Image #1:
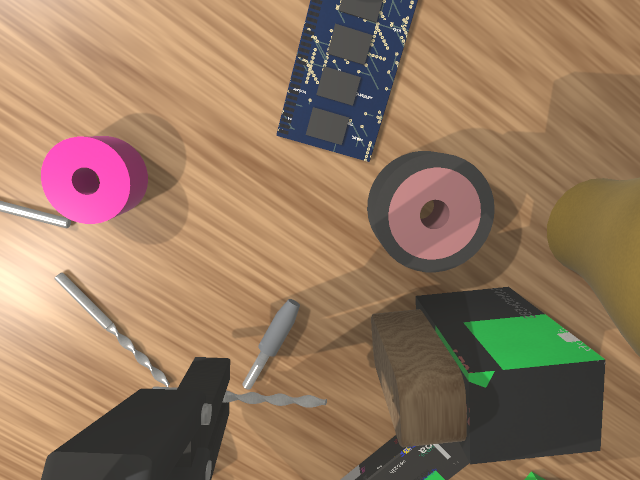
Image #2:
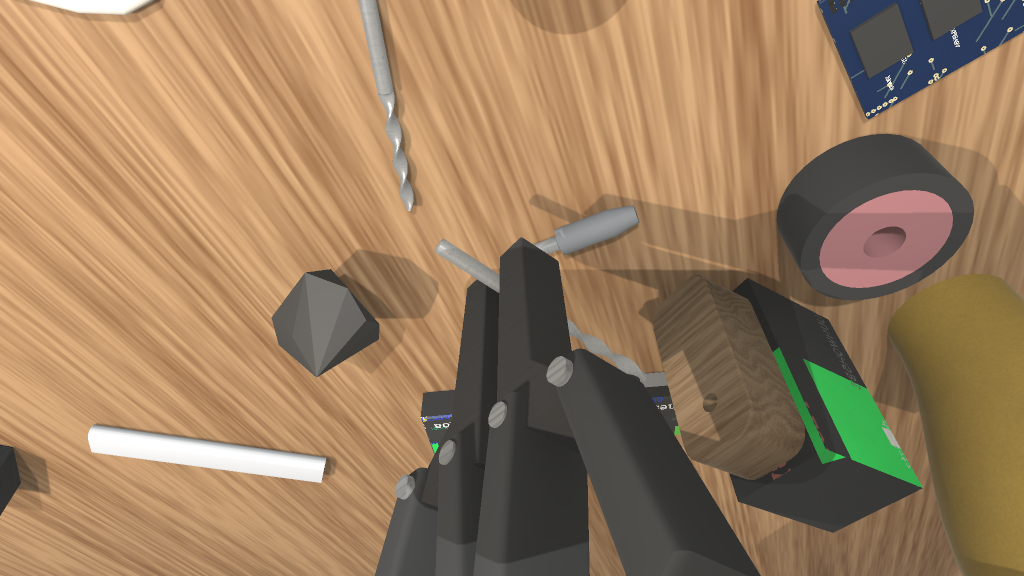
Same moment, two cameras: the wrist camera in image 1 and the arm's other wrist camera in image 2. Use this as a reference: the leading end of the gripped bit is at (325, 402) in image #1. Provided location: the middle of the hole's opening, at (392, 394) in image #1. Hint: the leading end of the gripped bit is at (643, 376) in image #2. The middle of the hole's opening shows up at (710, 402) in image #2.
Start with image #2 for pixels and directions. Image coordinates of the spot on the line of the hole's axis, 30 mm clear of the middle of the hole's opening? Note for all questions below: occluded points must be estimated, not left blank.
(616, 365)

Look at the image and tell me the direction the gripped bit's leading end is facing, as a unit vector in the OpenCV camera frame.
[0.83, 0.53, 0.18]

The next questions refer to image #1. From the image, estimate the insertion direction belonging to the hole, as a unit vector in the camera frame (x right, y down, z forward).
[1.00, -0.10, 0.02]

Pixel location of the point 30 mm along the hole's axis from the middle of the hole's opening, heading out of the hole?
(294, 404)

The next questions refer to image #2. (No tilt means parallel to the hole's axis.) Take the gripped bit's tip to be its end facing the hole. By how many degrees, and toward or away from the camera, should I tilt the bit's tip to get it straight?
10 degrees, away from the camera.

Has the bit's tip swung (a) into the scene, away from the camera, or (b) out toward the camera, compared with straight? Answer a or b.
b

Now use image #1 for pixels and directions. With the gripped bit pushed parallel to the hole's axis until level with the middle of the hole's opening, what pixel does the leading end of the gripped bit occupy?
(391, 395)

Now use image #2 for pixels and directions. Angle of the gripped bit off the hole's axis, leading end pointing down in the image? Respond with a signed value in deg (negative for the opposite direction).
10

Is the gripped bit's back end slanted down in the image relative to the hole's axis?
no

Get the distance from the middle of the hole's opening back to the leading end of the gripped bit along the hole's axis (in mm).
20.3 mm

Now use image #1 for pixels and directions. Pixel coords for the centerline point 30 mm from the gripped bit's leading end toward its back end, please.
(234, 396)

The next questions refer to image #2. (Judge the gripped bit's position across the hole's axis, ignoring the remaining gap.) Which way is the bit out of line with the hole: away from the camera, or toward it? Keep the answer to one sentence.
It is out of line away from the camera.

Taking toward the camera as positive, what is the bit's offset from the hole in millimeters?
-1.7 mm

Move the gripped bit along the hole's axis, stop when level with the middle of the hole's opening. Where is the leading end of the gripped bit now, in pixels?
(705, 401)

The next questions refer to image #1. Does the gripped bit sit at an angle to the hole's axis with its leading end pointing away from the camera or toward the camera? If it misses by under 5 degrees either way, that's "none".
toward

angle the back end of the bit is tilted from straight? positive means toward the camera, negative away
-11°
